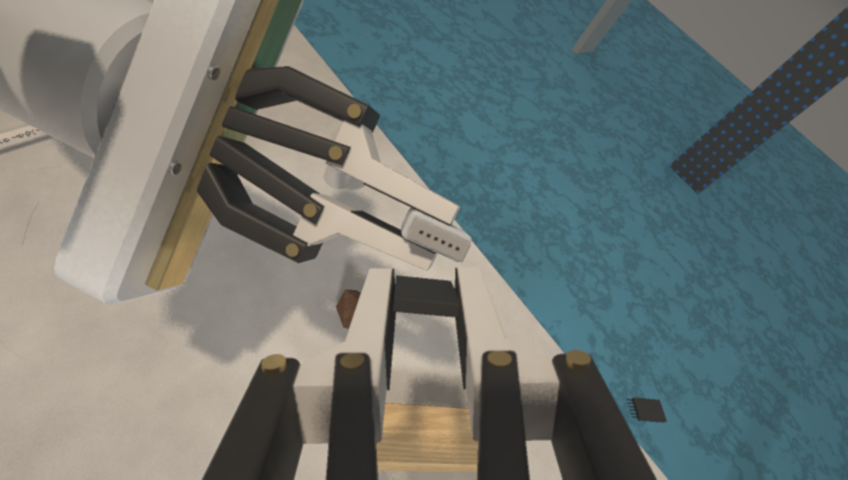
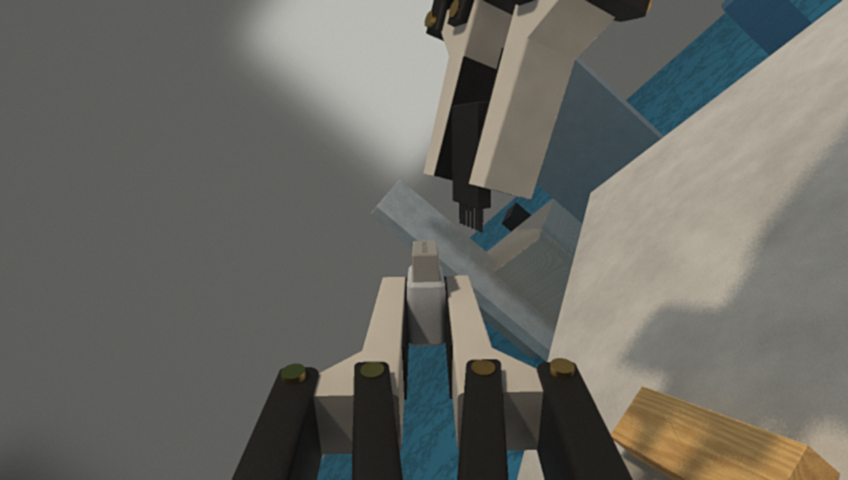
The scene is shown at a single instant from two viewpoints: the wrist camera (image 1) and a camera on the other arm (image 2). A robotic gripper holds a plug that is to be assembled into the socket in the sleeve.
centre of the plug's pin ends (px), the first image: [422, 278]
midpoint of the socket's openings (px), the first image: [439, 240]
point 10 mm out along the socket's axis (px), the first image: [443, 246]
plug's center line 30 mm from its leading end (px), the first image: [426, 306]
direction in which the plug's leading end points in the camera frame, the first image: [-0.04, -0.14, 0.99]
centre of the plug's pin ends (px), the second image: [470, 227]
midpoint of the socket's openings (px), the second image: [425, 246]
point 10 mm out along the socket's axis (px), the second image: [424, 210]
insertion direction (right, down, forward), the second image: [0.02, 0.98, 0.18]
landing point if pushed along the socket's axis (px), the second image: [470, 246]
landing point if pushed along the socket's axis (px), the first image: [421, 275]
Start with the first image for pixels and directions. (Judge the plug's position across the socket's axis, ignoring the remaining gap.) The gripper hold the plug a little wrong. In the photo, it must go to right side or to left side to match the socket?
Right side
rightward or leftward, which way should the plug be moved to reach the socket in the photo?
rightward
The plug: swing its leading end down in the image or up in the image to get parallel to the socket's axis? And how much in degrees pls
up, 1°
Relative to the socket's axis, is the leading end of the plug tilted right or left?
right
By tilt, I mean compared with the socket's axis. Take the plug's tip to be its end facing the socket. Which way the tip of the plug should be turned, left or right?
It should be turned to the left.
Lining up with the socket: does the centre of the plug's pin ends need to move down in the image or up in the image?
up
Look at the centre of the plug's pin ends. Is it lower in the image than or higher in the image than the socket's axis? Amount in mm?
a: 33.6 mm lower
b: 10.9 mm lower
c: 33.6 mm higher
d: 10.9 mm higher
b
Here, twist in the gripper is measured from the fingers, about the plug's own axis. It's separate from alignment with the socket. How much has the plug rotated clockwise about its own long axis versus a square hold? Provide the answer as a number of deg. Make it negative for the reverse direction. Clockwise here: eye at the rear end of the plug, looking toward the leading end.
7
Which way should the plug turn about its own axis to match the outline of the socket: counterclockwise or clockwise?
clockwise
